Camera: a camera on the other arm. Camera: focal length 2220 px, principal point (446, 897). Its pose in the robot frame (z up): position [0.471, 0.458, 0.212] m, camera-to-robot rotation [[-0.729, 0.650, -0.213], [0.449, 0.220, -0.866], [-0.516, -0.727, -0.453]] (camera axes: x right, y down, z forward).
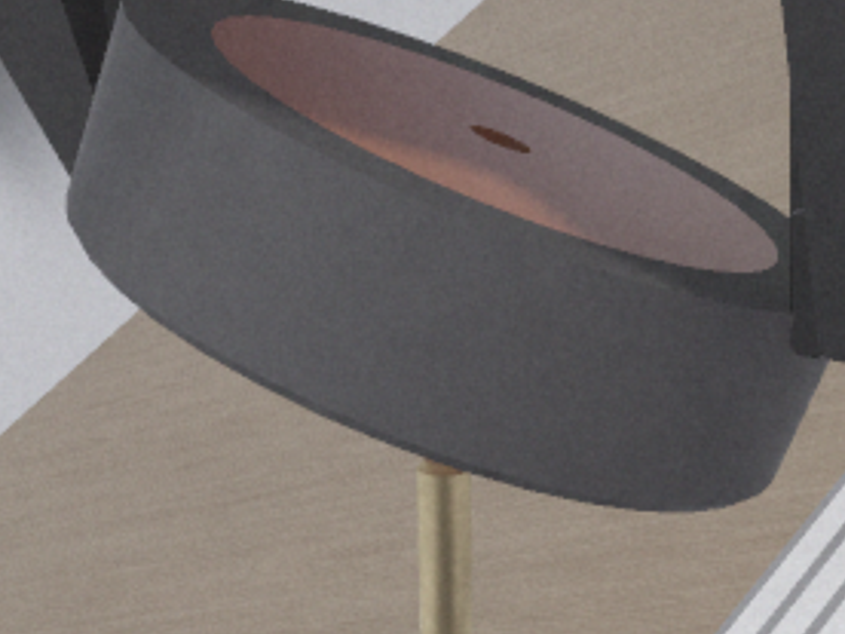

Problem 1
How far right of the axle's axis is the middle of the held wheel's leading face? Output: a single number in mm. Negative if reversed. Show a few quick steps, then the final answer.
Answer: Leading end at (427, 336), axle at (443, 458)
Gap along the axis ≈ 8.8 mm
Pushed straight on, it lands at (430, 465)
Its miss has a component of 13.8 px left
Scale that way ≈ 14.86 px/mm
Offset = 13.8 / 14.86 = 0.9 mm
Answer: -0.9
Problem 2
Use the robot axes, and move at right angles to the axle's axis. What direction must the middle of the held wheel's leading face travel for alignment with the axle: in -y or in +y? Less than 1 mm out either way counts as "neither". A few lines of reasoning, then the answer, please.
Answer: Move right ≈ 0.9 mm, along [-0.74, 0.44, -0.50]
Move away from the camera ≈ 1.2 mm, along [-0.51, -0.86, -0.01]
y: 0.9 × 0.44 + 1.2 × -0.86 = -0.6 mm
Answer: neither
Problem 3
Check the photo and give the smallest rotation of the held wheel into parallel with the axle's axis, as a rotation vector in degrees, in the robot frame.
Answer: [11, 19, 0]
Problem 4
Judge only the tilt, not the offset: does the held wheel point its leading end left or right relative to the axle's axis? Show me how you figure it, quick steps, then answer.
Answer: Leading end at (427, 336)
10 mm back along its center line: (482, 188)
If it were straight, that would be at (423, 178)
The difference has a component of 58.5 px right
At about 15.92 px/mm, that's 58.5 / 15.92 = 3.7 mm
Its rear end leans asin(3.7 / 10) = 22° that way, so its leading end points left
Answer: left
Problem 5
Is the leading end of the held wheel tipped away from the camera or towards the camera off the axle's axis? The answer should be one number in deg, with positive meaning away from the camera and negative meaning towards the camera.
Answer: 0
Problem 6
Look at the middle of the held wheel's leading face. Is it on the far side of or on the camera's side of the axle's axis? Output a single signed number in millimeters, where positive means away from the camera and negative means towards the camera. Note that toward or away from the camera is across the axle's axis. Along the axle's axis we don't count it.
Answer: -1.2
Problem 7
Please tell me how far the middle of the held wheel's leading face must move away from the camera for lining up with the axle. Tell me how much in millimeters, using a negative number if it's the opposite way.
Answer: 1.2
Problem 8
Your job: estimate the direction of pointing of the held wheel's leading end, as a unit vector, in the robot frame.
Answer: [0.68, -0.39, -0.62]
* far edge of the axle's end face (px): (443, 452)
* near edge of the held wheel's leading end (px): (429, 464)
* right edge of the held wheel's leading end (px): (766, 460)
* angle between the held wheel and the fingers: 27°
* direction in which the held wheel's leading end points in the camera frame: [-0.35, 0.81, 0.48]
